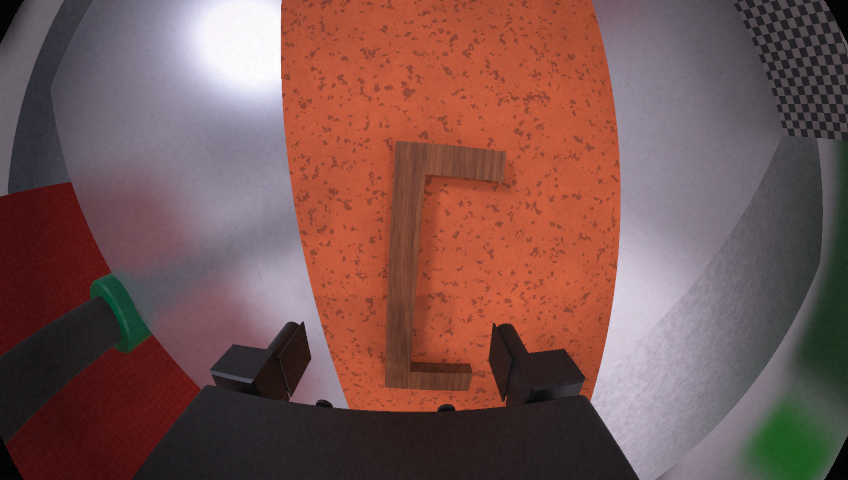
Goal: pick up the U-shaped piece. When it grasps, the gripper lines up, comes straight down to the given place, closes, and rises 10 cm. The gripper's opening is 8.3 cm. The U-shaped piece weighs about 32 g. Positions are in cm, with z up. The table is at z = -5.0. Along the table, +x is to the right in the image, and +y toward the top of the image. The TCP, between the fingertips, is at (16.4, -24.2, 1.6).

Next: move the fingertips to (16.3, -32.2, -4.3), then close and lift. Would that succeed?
No

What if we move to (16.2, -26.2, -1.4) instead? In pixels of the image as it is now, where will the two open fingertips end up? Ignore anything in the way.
(327, 341) and (472, 342)

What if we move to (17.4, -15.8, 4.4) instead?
(276, 143) and (563, 142)
